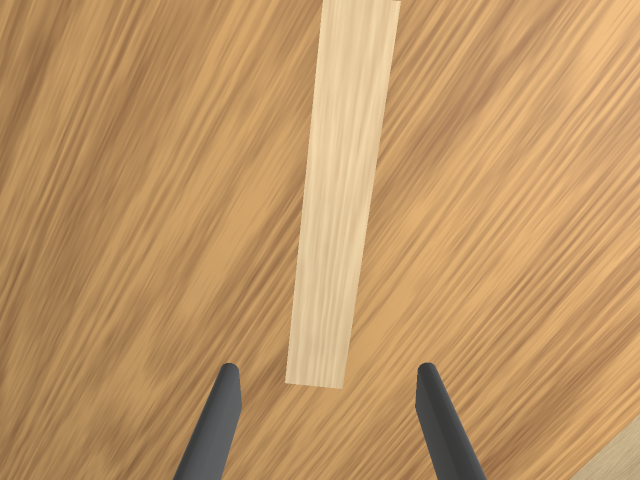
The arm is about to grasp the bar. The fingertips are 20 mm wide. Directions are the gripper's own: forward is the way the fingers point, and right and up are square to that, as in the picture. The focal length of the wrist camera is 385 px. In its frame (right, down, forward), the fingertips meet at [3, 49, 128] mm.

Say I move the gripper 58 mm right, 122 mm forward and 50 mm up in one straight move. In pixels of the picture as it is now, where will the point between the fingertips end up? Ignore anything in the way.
[423, 182]

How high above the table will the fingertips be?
26 mm

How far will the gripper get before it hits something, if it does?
All the way
